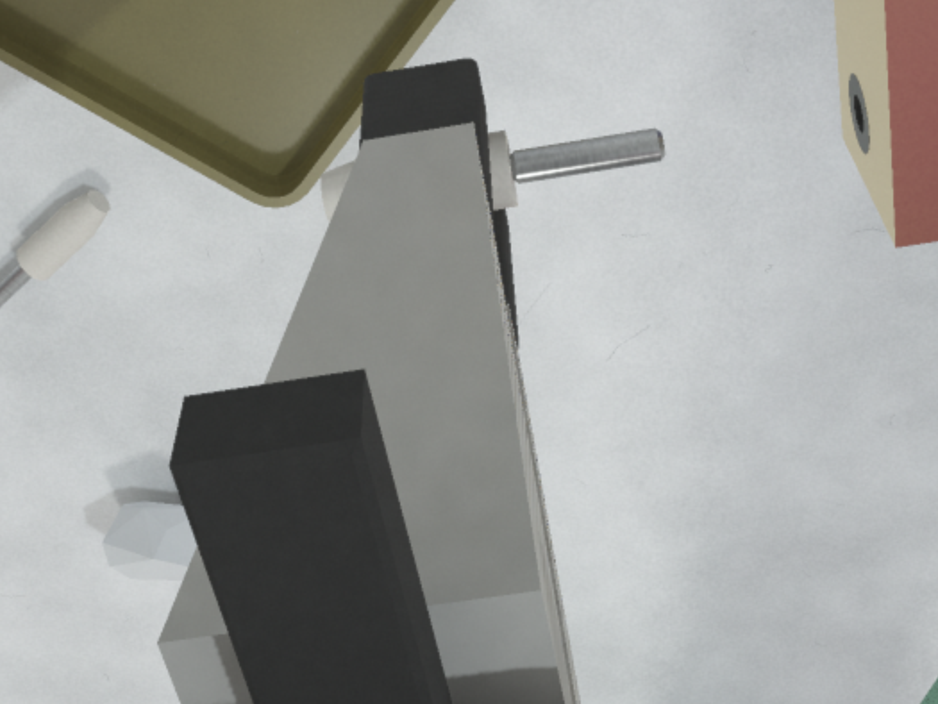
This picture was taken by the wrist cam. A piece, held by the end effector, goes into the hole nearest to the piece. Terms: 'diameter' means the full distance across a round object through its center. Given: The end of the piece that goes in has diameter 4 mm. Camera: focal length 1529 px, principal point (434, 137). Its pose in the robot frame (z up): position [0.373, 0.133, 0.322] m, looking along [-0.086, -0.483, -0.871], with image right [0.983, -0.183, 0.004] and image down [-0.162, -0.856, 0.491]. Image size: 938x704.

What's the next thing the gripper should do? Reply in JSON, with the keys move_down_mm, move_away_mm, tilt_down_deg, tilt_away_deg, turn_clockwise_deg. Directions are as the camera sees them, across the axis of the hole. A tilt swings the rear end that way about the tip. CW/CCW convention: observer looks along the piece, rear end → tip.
{"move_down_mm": 0.2, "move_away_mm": 0.0, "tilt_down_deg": 0, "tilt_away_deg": 0, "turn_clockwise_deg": 0}
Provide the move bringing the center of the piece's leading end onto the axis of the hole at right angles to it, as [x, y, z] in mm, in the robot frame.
[0.0, -0.2, 0.1]
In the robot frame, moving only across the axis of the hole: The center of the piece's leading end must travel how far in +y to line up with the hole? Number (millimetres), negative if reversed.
-0.2
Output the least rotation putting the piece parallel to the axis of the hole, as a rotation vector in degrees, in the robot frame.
[0, 0, 0]
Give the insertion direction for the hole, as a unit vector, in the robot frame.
[1.00, 0.00, 0.00]
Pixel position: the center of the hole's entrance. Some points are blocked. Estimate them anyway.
(859, 113)
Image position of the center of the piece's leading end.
(663, 143)
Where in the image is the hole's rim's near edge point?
(862, 113)
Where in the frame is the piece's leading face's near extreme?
(664, 143)
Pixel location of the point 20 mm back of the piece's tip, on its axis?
(494, 170)
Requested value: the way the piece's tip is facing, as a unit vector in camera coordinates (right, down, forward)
[0.98, -0.16, -0.09]
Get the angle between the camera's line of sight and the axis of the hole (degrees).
79.5 deg
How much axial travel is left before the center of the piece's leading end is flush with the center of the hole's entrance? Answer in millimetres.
22.7 mm
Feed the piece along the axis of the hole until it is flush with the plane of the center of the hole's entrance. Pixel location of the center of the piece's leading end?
(858, 112)
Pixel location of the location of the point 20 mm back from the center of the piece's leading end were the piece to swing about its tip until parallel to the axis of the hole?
(494, 171)
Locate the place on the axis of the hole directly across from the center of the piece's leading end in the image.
(663, 145)
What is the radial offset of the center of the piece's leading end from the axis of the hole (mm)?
0.2 mm
